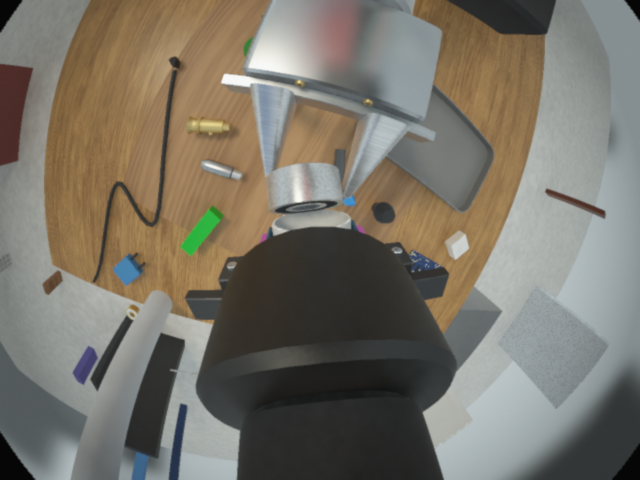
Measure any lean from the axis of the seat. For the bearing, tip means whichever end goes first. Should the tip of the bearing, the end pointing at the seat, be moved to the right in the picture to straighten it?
No

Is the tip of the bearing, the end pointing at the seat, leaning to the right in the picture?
Yes

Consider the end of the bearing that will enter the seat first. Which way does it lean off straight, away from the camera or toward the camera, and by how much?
Toward the camera, 21°

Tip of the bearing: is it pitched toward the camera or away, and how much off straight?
Toward, 21°

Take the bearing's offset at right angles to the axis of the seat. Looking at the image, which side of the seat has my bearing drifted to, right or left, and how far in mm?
Left, 2 mm

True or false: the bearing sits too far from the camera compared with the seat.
False
